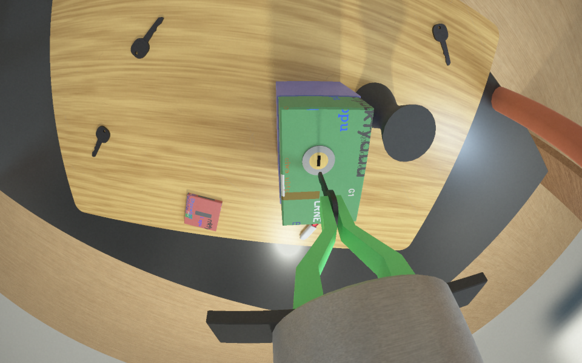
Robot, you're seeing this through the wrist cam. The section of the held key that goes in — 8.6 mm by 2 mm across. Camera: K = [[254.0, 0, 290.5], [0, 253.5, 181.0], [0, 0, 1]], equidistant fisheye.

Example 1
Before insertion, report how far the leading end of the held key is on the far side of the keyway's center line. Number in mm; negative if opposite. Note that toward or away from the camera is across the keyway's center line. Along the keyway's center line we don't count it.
8.1
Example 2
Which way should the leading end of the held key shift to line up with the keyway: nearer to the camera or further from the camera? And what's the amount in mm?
8.1 mm nearer
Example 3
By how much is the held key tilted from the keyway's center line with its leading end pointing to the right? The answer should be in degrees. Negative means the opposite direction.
-1.0
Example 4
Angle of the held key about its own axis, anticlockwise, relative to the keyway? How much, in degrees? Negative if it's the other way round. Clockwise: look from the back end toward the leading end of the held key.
1.7
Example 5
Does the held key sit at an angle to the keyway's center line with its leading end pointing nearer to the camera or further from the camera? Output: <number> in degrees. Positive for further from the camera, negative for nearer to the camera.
1.4
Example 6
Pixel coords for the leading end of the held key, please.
[319, 175]
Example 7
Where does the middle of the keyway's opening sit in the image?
[318, 160]
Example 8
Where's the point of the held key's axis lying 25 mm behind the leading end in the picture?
[325, 192]
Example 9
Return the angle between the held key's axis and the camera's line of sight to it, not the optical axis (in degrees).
30.7
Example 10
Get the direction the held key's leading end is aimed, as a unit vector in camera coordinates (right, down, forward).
[-0.08, -0.50, 0.86]
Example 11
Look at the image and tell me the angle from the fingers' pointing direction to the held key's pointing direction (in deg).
3.1
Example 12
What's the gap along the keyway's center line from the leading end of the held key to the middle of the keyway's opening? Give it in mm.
6.4 mm
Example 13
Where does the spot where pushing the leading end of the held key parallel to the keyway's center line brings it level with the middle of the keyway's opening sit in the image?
[318, 170]
